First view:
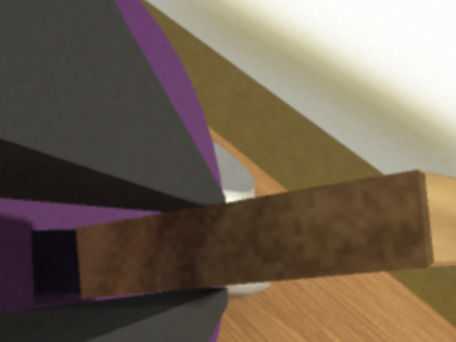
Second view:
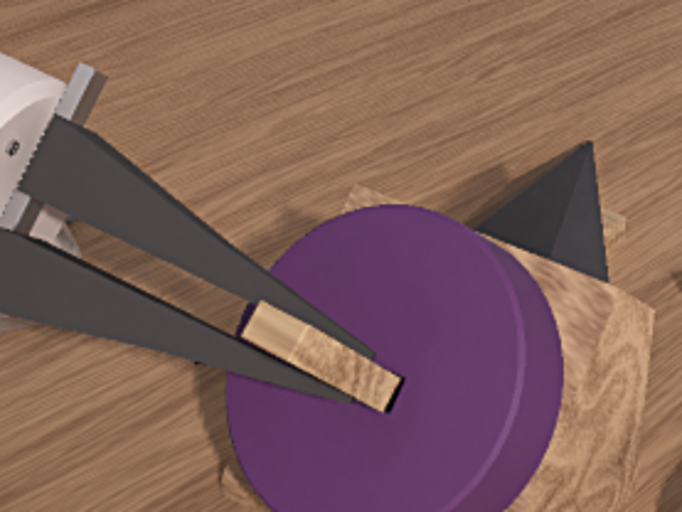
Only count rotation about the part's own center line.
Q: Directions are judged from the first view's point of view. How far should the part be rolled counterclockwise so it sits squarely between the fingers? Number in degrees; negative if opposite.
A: 0.0
